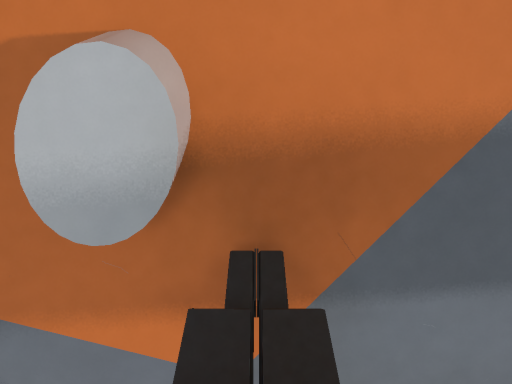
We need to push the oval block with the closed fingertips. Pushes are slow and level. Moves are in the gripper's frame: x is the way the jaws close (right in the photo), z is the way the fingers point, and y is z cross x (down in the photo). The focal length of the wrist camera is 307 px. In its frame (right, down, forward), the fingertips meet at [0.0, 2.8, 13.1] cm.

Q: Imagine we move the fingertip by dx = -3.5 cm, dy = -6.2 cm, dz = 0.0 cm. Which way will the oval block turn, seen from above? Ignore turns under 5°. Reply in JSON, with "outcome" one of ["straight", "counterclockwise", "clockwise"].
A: {"outcome": "counterclockwise"}

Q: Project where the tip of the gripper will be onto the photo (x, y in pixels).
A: [143, 118]

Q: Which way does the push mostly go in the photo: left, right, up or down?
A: up

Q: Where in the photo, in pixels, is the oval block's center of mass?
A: [109, 149]

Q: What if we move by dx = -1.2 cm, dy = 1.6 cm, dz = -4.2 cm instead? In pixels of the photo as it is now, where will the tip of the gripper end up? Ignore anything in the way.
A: [221, 380]
